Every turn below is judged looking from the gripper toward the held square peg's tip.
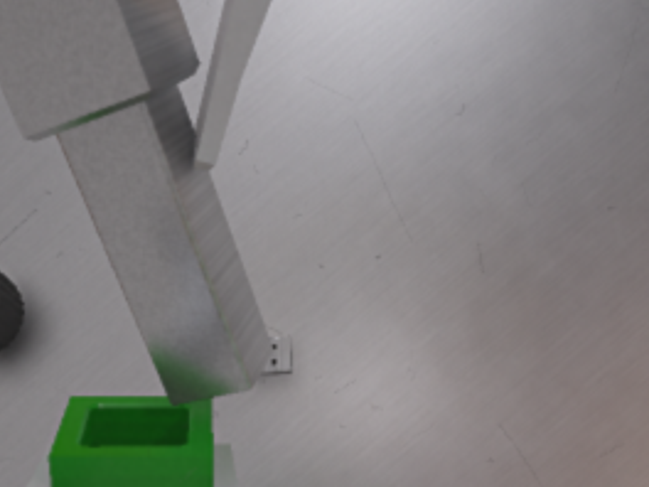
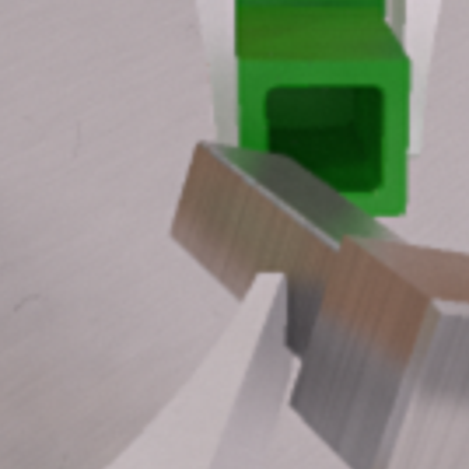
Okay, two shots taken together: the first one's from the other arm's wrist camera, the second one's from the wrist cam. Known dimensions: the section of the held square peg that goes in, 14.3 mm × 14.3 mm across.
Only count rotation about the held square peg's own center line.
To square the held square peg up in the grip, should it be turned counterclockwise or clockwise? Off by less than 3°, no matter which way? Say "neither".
counterclockwise
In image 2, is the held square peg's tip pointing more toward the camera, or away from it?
away
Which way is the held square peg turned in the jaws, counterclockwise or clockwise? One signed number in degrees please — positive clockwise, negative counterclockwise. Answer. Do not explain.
24
